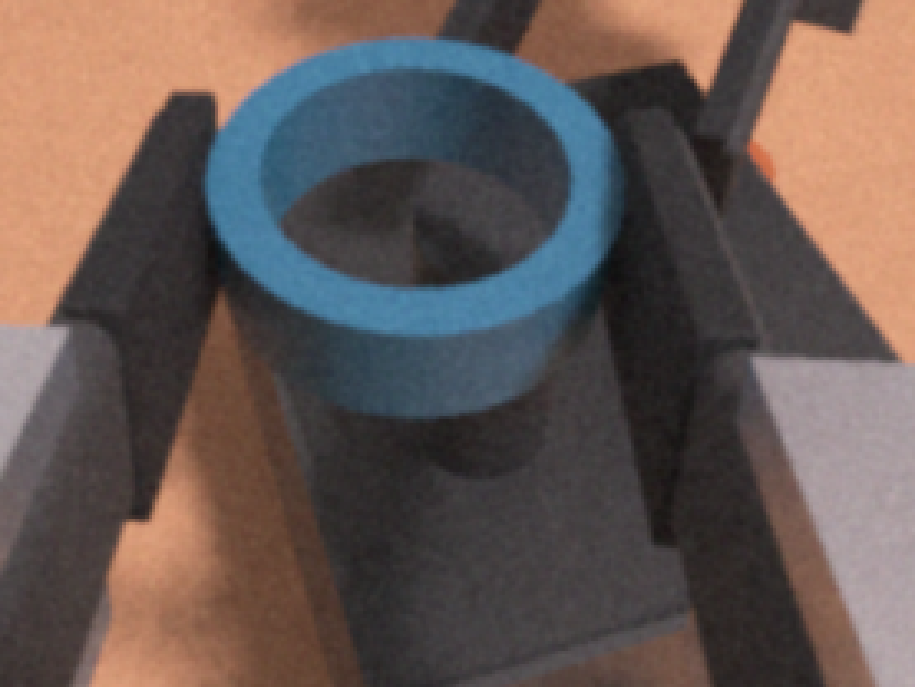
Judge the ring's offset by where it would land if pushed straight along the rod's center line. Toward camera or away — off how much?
23.7 mm toward the camera.
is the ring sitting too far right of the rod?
no
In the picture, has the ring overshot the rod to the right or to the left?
It has overshot to the left.
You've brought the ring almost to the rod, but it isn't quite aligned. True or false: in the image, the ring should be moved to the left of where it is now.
False
